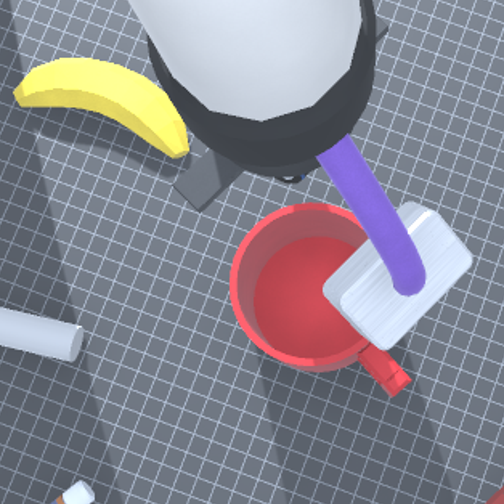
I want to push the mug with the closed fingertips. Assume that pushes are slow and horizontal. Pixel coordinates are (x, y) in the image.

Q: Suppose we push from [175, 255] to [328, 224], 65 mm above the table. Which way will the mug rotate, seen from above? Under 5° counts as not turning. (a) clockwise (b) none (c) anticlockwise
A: a
